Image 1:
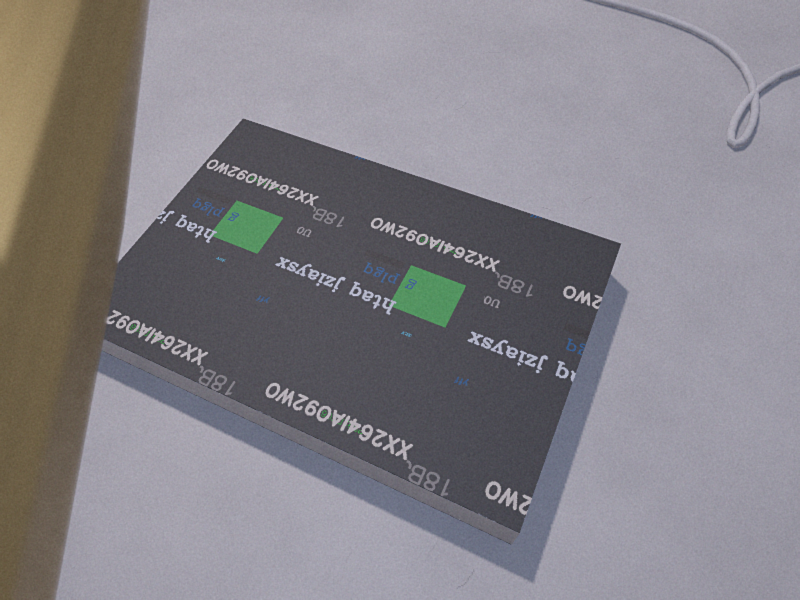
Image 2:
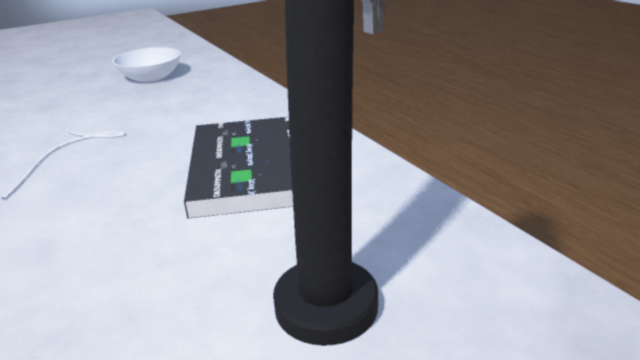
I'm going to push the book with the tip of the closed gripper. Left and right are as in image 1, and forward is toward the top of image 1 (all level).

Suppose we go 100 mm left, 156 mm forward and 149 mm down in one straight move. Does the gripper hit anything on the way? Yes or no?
No
